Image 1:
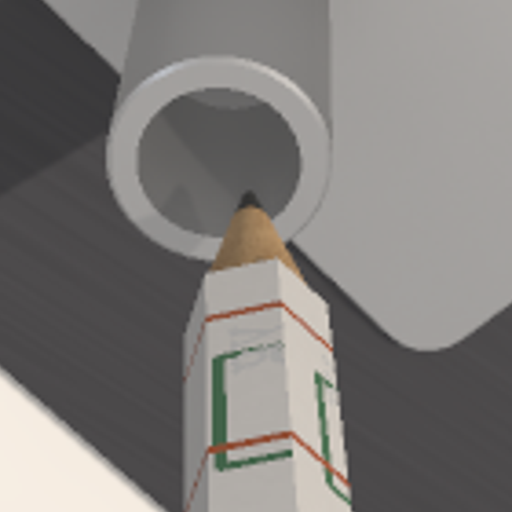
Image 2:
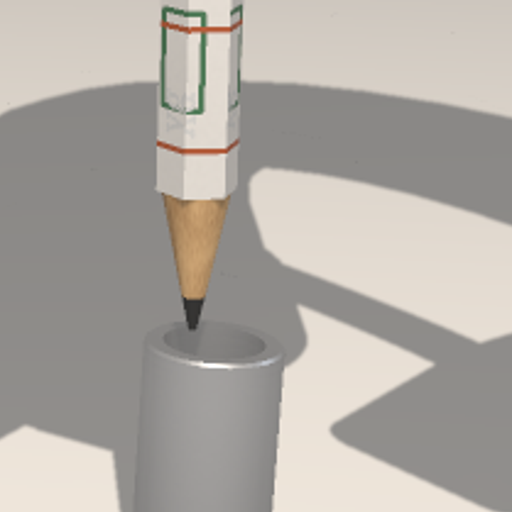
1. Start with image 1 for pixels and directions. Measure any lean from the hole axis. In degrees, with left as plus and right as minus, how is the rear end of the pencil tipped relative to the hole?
-3°

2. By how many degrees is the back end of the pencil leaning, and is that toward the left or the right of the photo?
3°, toward the right.

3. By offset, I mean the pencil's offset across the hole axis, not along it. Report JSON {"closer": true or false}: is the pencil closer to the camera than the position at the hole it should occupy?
{"closer": false}

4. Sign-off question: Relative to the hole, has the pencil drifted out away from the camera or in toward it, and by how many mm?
Out away from the camera, 1.7 mm

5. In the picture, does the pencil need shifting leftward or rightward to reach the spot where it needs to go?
It needs shifting leftward.

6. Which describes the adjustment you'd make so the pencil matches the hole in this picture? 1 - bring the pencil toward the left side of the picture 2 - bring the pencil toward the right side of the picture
1

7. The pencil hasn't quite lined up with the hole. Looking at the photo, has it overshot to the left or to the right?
It has overshot to the right.
